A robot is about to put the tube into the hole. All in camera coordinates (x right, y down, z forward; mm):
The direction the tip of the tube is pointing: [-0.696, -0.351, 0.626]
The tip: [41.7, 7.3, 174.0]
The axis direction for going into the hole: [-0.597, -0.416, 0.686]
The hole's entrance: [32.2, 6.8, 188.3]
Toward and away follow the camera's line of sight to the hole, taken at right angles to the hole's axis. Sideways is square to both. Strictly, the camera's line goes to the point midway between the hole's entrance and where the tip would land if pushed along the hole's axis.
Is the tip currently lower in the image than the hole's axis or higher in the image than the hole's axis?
higher

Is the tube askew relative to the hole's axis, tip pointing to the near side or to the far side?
near side

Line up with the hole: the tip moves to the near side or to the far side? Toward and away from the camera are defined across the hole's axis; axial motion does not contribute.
far side

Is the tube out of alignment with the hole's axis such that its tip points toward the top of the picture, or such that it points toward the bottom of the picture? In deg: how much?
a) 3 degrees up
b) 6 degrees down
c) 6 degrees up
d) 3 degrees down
b
